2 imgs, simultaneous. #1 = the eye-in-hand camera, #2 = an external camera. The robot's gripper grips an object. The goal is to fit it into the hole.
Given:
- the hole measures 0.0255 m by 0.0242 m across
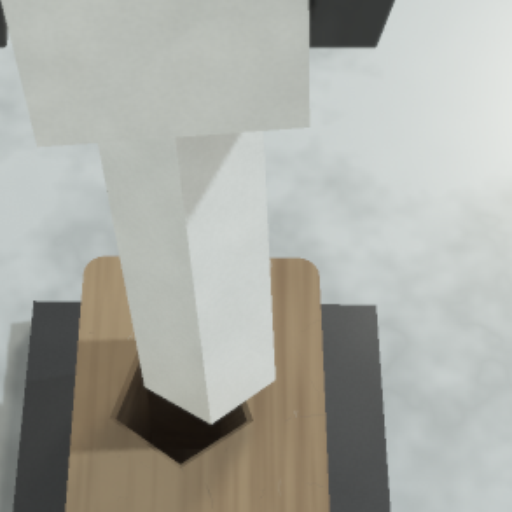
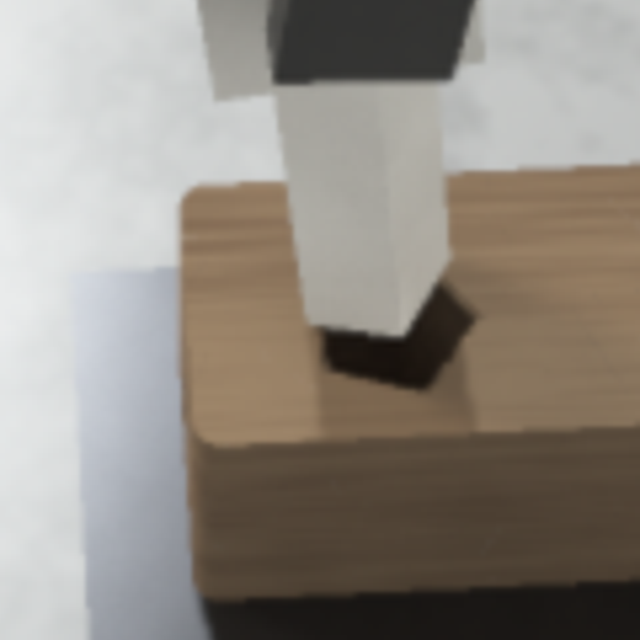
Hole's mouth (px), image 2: (392, 321)
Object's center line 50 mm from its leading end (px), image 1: (188, 195)
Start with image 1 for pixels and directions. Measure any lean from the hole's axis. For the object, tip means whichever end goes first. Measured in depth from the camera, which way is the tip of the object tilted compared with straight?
Toward the camera
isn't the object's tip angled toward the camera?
yes
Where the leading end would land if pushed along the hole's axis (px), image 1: (209, 381)
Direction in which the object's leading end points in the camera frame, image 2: [0.11, 0.30, 0.95]
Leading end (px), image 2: (367, 272)
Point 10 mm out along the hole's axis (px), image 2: (395, 286)
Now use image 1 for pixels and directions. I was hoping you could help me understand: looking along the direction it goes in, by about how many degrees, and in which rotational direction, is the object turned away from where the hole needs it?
2.5° counterclockwise
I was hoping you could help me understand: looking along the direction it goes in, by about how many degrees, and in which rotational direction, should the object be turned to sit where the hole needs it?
2.5° clockwise
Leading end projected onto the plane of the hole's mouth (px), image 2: (366, 294)
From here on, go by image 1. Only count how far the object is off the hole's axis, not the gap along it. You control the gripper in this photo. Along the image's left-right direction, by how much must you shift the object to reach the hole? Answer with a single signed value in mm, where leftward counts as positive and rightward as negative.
+5 mm
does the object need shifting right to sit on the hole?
no
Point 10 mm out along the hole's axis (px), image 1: (180, 375)
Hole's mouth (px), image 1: (181, 398)
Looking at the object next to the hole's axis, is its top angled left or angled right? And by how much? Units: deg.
Left, 3.6°
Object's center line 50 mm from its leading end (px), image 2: (348, 98)
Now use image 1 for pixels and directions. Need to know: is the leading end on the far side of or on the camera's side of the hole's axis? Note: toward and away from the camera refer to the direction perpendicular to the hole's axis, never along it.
Far side
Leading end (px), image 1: (209, 367)
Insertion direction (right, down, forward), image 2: [0.01, 0.37, 0.93]
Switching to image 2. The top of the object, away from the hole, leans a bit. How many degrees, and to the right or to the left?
5.6° to the left
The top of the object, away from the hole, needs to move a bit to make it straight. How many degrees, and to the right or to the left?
5.6° to the right
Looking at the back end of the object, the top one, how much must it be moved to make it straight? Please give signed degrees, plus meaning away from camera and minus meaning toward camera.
+4.7°
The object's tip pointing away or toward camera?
away
